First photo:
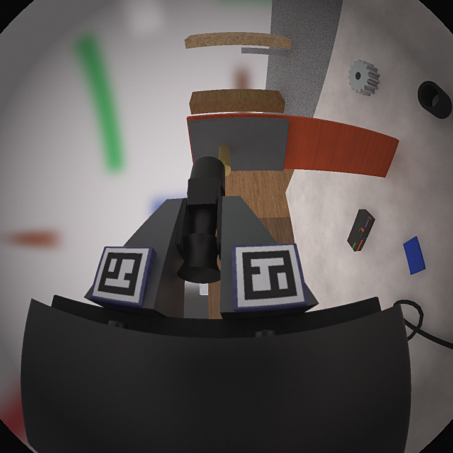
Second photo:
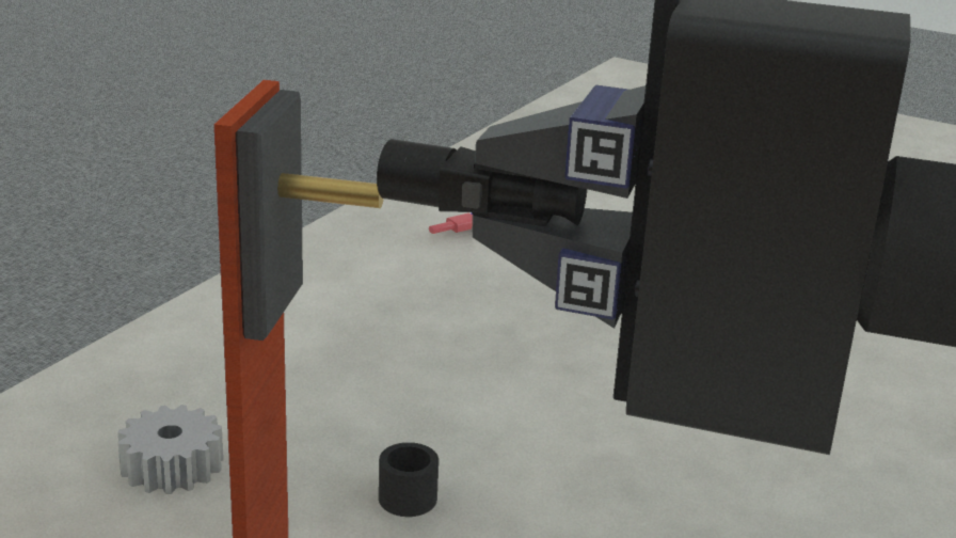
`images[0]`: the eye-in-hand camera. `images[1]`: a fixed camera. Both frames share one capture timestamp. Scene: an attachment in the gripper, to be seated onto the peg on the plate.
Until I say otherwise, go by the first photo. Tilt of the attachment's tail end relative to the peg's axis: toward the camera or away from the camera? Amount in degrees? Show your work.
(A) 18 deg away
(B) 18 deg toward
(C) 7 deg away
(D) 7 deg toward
If it were straight, the attachment would be seen about 29° from end-on
It's seen about 36° from end-on
Its tail end leans 36 - 29 = 7° away from the camera, so its leading end points toward the camera
Answer: C
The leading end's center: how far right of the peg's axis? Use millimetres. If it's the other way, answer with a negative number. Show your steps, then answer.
Leading end at (208, 170), peg at (224, 170)
Gap along the axis ≈ 1.2 mm
Pushed straight on, it lands at (208, 168)
Its miss has a component of 15.7 px left
Scale that way ≈ 1.91 px/mm
Offset = 15.7 / 1.91 = 8.2 mm
Answer: -8.2
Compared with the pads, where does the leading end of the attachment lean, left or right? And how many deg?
0 deg
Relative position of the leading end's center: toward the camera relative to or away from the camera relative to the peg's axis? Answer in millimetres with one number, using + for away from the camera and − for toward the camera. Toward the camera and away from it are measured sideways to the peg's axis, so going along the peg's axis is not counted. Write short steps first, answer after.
The first photo: leading end at (208, 170), peg at (224, 170)
The second photo: leading end at (387, 168), peg at (381, 196)
Let g be the gap along the axis, d the offset away from the first photo's camera, and s the offset to the right in the first photo
s ≈ -8.2 mm
In the first photo it looks -0.4 mm out along the axis: 0.47 g + 0.88 d + 0.08 s = -0.4
In the second photo it looks 0.7 mm out along the axis: 0.98 g - 0.21 d + 0.06 s = 0.7
Solving: g = 1.1 mm, d = -0.3 mm
Answer: -0.3
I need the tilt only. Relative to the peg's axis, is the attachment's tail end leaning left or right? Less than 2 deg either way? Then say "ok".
ok
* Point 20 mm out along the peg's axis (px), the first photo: (224, 192)
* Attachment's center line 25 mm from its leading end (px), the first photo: (205, 204)
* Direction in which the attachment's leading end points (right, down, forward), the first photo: [-0.01, -0.80, 0.60]
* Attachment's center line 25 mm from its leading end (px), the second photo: (470, 181)
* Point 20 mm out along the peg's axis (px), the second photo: (450, 204)
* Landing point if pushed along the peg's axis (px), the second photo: (383, 168)
